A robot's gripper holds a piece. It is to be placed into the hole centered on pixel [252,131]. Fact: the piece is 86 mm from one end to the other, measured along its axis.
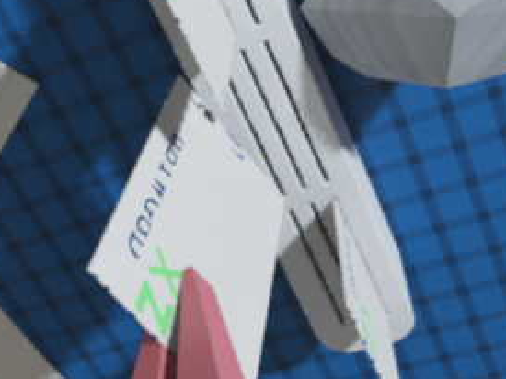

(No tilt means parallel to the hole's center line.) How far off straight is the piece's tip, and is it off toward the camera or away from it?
3.0°, toward the camera

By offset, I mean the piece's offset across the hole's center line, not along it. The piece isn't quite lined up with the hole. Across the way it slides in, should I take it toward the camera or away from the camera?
away

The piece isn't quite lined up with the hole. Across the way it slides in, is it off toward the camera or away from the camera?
toward

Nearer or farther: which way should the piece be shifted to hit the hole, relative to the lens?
Farther

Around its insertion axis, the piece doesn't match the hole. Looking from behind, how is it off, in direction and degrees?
Counter-clockwise by 14.5°

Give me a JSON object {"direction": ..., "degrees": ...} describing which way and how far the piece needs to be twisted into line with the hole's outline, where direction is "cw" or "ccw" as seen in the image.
{"direction": "cw", "degrees": 14.5}

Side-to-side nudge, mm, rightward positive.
6 mm

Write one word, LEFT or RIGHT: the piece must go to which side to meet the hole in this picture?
RIGHT

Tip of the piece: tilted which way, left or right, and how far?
6.2° to the right

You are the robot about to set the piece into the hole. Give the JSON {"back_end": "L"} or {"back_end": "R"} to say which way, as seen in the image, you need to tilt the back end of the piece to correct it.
{"back_end": "R"}

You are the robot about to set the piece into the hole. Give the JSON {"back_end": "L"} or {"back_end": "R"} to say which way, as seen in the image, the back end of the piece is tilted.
{"back_end": "L"}
